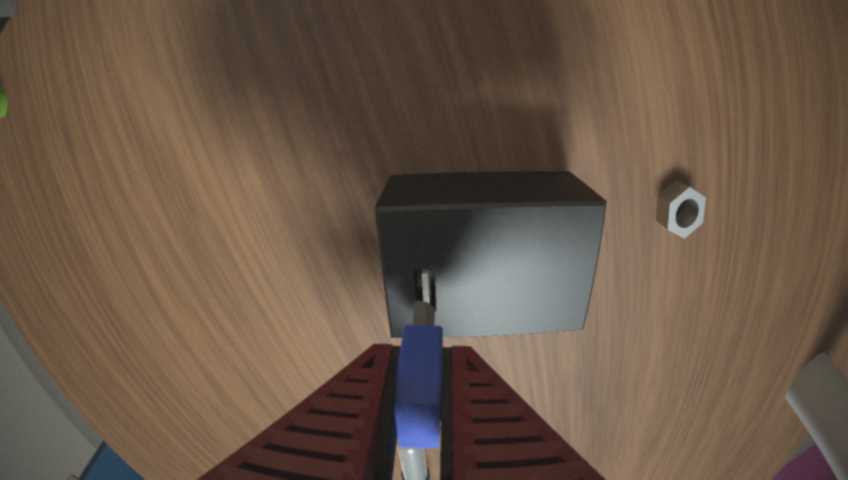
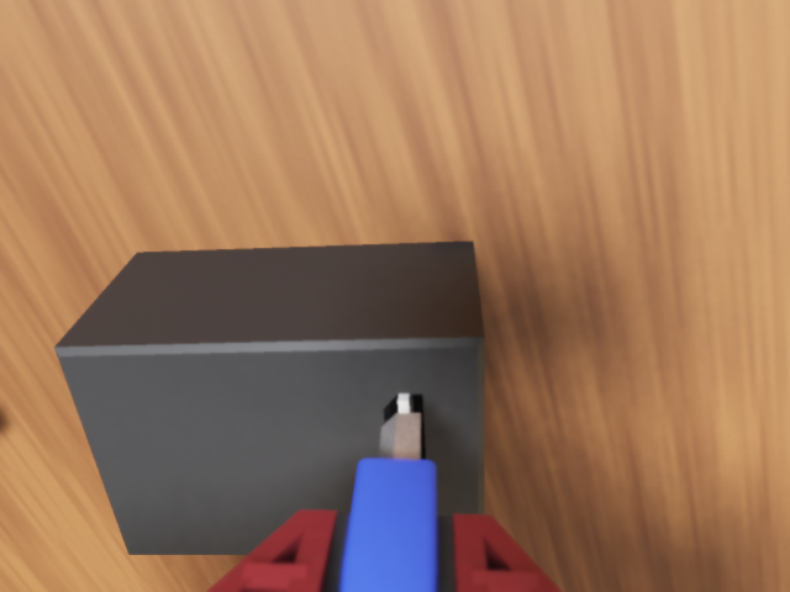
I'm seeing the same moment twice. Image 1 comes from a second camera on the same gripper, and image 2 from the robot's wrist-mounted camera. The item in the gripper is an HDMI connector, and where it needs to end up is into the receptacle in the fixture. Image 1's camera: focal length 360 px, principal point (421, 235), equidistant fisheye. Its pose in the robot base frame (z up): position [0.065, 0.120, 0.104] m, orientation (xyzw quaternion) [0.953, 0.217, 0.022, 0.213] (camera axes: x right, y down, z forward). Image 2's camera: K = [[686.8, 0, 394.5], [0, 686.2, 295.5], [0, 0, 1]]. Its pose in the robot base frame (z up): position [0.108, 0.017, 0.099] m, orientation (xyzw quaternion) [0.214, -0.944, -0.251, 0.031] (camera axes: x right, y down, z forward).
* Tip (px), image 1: (425, 324)
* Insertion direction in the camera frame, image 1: [0.05, -0.41, 0.91]
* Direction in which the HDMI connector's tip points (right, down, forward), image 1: [0.05, -0.45, 0.89]
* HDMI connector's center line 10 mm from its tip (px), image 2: (397, 520)
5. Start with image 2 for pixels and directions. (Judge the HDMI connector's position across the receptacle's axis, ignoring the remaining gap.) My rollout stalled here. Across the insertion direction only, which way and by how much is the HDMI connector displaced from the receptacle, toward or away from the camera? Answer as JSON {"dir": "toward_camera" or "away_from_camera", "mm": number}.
{"dir": "toward_camera", "mm": 3.4}
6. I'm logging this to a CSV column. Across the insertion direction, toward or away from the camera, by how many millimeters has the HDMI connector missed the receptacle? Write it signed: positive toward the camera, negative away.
3.4
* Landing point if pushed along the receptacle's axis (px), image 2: (403, 418)
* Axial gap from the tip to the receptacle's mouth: 0.0076 m
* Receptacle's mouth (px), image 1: (425, 294)
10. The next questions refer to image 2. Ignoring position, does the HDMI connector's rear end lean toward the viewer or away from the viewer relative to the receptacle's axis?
Toward
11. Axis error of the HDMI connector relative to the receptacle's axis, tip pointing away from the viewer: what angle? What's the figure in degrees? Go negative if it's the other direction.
2
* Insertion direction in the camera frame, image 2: [0.05, -0.49, 0.87]
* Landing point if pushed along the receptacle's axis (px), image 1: (426, 305)
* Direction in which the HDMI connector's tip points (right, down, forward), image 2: [0.05, -0.45, 0.89]
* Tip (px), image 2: (401, 459)
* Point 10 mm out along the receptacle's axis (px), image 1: (423, 318)
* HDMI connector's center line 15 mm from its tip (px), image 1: (422, 371)
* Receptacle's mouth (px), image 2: (405, 438)
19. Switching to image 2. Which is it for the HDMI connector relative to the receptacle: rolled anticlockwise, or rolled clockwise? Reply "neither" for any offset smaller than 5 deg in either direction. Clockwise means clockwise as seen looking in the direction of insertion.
neither
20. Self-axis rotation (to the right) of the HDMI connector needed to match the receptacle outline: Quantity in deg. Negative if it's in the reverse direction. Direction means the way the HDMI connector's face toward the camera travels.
-3
